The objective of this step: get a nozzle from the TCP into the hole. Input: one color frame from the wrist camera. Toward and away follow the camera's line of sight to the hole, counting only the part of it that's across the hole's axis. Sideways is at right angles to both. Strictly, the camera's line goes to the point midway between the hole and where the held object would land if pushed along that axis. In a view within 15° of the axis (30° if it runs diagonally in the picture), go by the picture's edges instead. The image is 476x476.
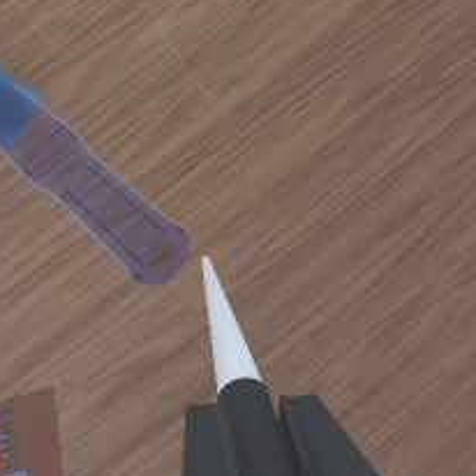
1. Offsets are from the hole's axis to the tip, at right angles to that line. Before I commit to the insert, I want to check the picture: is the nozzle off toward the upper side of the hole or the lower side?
It's off toward the upper side in the picture.
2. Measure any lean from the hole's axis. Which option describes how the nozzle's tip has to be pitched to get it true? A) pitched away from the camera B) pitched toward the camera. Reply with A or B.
B
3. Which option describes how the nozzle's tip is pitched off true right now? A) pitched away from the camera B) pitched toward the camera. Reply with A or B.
A
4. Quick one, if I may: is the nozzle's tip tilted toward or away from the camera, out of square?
Away
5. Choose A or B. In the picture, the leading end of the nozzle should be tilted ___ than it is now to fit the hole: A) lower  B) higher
A
